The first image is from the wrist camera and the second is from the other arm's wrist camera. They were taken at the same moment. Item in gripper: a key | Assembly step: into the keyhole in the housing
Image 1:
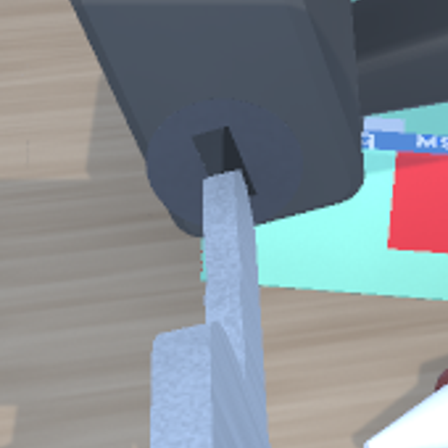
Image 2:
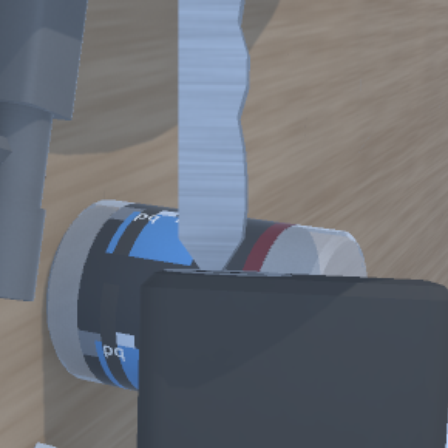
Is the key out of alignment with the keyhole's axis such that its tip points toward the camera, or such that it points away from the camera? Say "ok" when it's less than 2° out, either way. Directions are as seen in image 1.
ok
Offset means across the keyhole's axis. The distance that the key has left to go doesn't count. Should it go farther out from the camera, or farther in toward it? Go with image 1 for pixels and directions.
Farther in toward the camera, 1.4 mm.
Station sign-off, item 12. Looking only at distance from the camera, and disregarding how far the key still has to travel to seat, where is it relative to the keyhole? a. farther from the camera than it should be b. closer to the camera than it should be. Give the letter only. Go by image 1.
a
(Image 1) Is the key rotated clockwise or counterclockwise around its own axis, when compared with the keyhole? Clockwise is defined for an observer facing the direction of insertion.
Clockwise
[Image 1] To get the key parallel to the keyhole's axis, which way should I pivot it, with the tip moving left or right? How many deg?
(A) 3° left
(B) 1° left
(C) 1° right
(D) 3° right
D
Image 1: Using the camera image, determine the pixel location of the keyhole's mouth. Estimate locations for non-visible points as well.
(224,165)
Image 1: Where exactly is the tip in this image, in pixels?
(227,182)
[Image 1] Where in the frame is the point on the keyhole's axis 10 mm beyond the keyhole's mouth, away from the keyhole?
(221,244)
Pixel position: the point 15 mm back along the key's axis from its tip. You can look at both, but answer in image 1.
(233,306)
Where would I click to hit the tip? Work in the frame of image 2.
(213,269)
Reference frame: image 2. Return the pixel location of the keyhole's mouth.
(228,272)
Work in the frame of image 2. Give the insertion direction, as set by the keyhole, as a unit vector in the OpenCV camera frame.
[-0.04, 0.99, 0.16]
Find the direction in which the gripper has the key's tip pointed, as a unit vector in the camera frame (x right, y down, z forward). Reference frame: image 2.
[-0.02, 0.98, 0.20]
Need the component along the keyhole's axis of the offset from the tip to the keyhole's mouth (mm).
0.2
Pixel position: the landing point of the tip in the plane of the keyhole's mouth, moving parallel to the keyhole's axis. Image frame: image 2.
(213,272)
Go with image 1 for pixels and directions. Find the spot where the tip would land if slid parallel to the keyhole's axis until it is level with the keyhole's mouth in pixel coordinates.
(228,180)
